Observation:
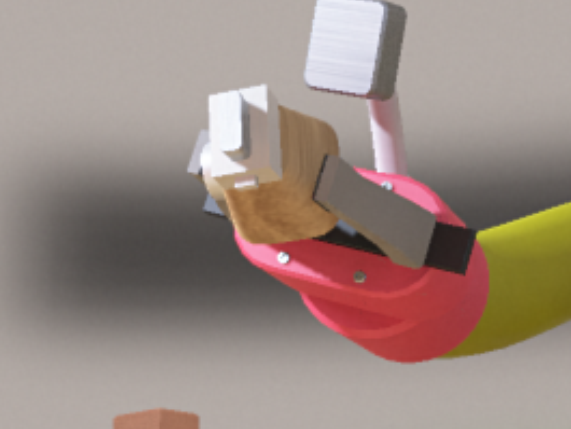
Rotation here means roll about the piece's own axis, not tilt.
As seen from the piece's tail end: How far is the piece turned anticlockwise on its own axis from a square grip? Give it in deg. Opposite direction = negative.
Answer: -22.7
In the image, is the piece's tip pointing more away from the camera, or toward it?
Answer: toward
